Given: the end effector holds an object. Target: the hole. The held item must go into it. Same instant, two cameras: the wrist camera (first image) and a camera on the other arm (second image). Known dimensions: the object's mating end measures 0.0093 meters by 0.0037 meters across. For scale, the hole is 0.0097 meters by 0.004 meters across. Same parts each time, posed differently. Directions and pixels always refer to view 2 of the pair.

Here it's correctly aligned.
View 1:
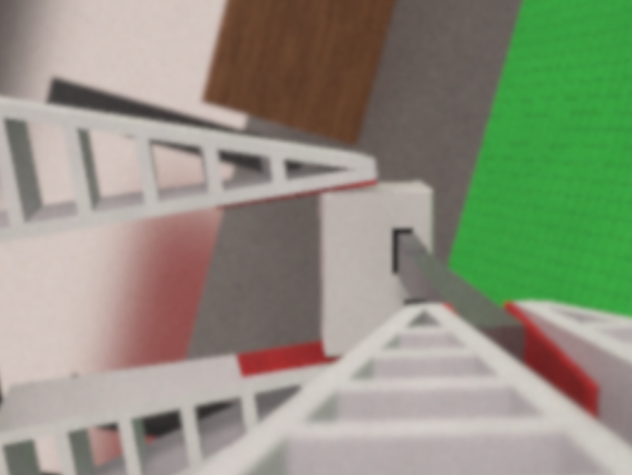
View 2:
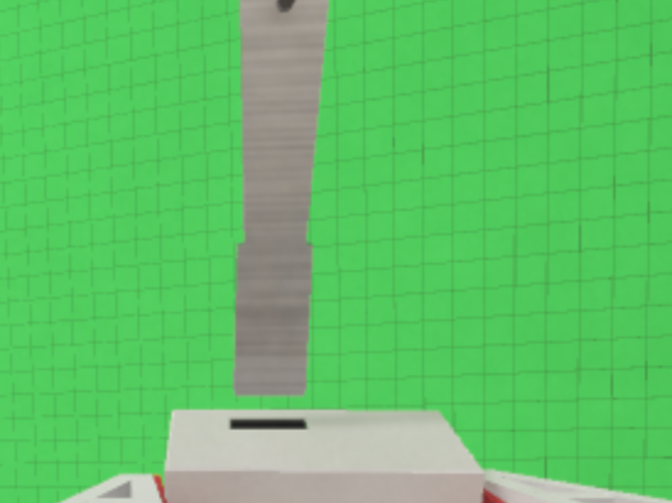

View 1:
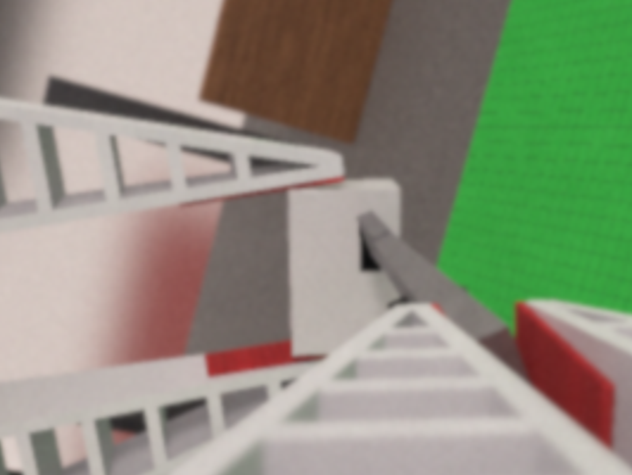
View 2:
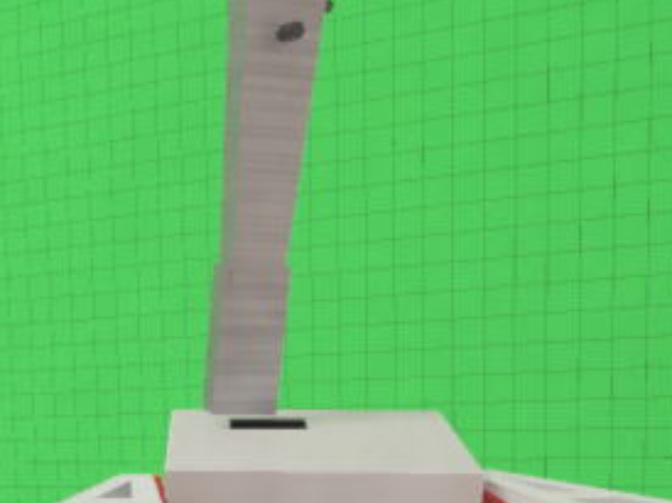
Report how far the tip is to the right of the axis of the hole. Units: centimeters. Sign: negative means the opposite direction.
-0.39
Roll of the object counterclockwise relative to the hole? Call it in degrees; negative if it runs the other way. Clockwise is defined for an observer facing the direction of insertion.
22
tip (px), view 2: (238, 411)
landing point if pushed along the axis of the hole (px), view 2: (238, 423)

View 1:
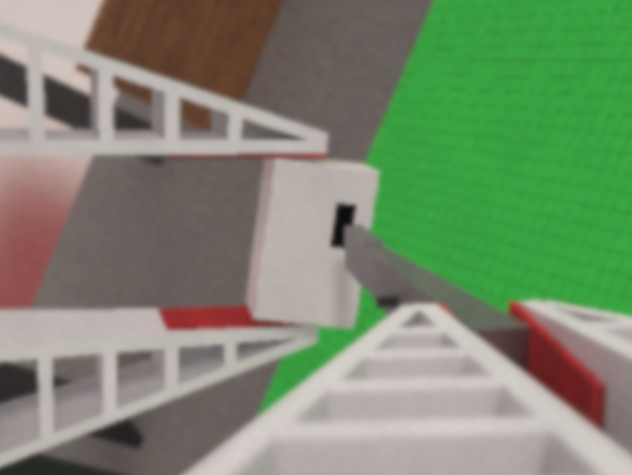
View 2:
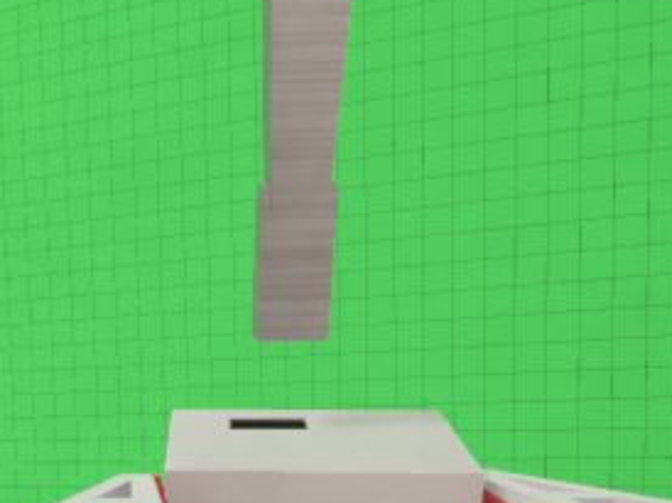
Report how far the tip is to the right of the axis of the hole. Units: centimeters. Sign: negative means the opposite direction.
0.24
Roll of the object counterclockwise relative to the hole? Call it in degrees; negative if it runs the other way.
9
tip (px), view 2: (289, 338)
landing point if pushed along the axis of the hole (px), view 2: (285, 423)

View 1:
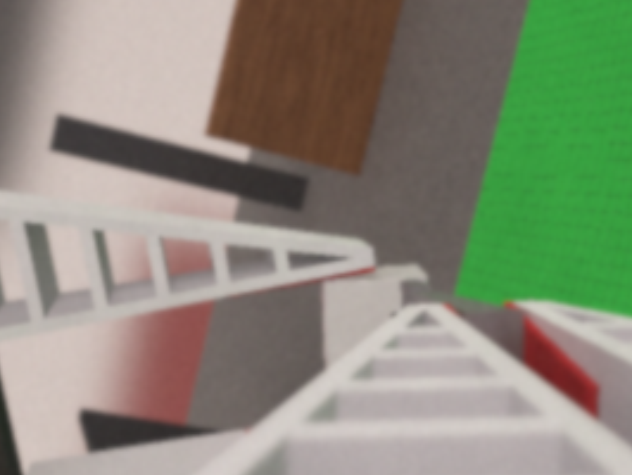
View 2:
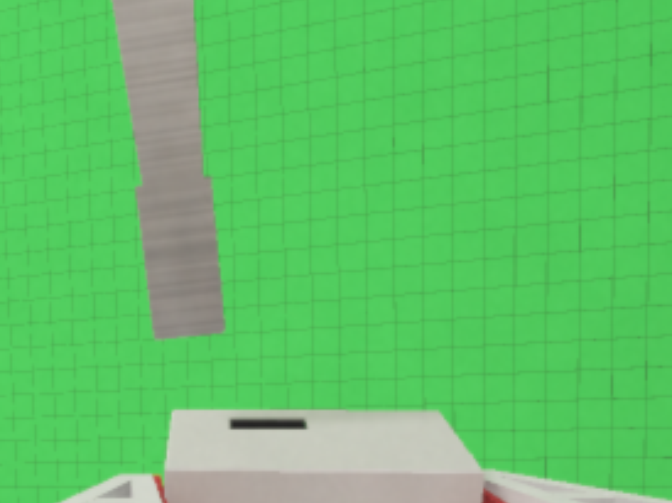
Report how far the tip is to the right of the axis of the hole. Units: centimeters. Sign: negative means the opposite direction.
-1.04
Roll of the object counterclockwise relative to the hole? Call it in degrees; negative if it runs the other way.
-1
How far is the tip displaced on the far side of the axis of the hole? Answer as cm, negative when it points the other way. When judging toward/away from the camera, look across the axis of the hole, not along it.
0.02
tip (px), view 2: (190, 333)
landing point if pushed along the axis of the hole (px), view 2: (189, 422)

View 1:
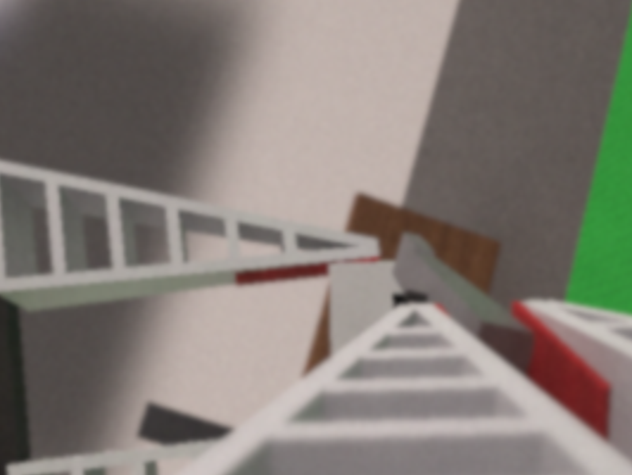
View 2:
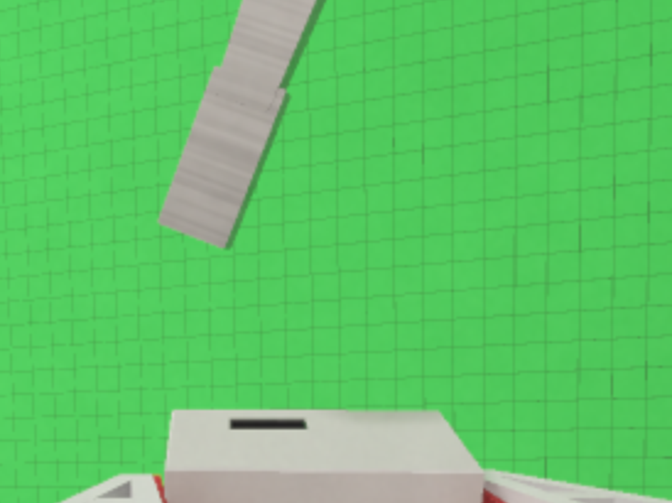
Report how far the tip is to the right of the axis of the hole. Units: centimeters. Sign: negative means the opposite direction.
-1.00
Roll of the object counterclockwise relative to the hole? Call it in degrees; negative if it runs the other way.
-16
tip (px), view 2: (193, 236)
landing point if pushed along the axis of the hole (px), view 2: (192, 423)
